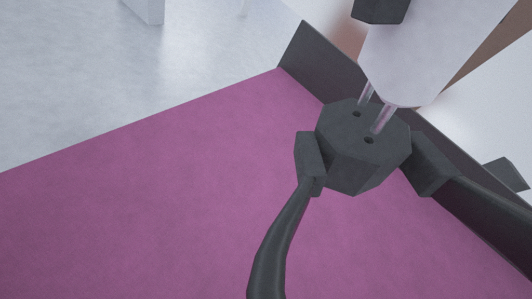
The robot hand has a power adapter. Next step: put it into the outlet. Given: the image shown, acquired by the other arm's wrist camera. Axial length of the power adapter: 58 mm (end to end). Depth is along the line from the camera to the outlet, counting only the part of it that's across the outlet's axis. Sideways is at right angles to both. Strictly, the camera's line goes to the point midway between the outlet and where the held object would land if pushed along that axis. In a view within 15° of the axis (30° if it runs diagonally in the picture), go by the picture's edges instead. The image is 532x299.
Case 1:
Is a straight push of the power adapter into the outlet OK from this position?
Yes. It's lined up and straight, so guide it straight in.
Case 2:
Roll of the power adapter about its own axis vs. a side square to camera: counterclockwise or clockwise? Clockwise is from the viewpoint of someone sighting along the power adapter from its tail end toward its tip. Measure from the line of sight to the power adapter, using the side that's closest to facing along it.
Counterclockwise
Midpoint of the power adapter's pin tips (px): [367, 117]
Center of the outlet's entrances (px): [362, 125]
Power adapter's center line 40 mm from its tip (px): [420, 24]
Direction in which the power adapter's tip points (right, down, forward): [0.00, 0.62, 0.78]
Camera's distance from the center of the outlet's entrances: 10.8 cm
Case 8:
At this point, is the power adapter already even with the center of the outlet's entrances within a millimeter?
No
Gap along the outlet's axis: 5.4 mm
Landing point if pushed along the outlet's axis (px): [362, 125]
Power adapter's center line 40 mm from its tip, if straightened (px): [420, 24]
